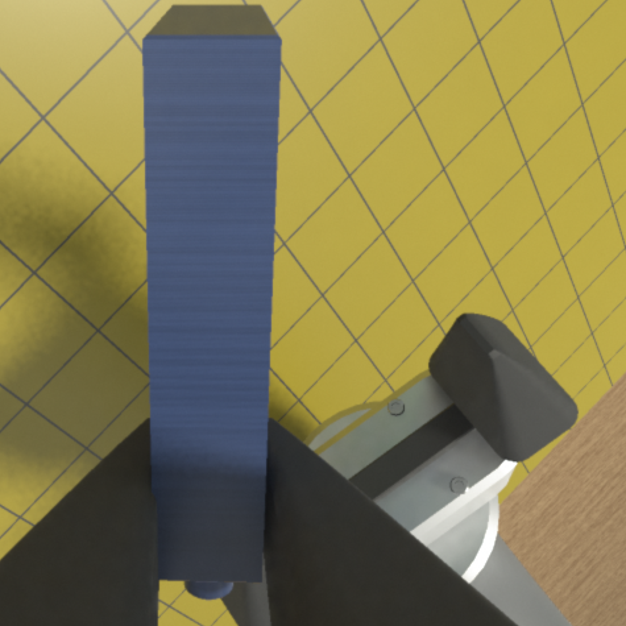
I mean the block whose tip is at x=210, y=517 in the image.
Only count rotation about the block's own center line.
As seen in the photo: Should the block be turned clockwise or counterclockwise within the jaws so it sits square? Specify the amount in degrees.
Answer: Counterclockwise, 2 degrees
